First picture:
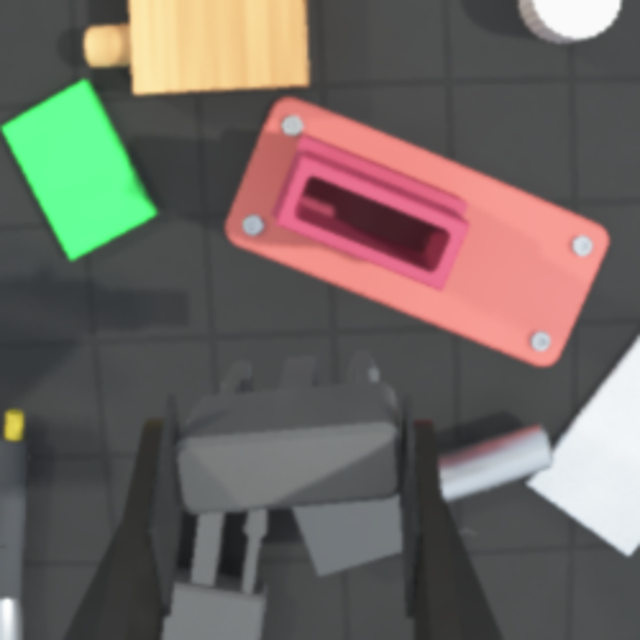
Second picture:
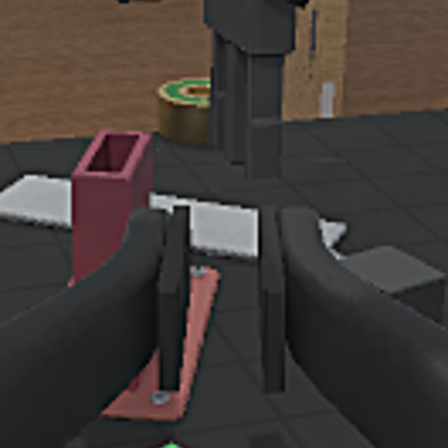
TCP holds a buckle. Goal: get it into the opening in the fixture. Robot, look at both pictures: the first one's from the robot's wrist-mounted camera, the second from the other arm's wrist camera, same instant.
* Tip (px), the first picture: [303, 376]
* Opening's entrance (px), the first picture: [372, 224]
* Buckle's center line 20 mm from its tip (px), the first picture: [298, 408]
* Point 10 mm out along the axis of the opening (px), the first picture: [373, 230]
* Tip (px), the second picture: [243, 160]
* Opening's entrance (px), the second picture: [113, 152]
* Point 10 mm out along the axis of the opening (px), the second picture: [113, 108]
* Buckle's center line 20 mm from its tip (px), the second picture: [246, 71]
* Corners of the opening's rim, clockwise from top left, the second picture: [107, 132], [141, 134], [121, 173], [84, 171]
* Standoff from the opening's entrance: 0 mm
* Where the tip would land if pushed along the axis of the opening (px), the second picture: [243, 161]
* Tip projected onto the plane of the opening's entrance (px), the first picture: [303, 376]
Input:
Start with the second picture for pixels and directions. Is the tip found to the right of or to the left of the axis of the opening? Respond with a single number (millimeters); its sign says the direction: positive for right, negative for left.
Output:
28
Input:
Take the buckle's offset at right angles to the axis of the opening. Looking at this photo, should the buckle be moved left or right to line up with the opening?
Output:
It should be moved left.
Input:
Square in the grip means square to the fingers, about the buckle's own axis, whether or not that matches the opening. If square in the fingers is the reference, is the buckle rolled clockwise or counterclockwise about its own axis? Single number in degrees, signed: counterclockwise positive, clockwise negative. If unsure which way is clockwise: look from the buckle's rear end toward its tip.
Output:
5
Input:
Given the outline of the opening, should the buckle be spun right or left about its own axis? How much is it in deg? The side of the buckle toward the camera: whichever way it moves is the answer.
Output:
27° left
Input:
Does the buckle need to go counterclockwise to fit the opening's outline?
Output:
No
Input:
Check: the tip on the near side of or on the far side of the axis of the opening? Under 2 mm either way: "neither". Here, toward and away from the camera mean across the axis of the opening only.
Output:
Near side
